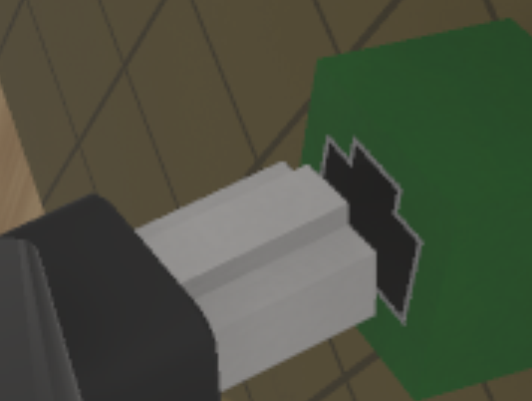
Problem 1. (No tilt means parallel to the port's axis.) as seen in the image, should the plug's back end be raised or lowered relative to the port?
it should be raised.
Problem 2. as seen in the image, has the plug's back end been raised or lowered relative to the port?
it's been lowered.
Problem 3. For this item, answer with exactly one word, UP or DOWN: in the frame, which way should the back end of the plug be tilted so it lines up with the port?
UP
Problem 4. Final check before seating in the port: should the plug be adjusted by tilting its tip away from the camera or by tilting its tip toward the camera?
It should be adjusted by tilting its tip 3.4° away from the camera.
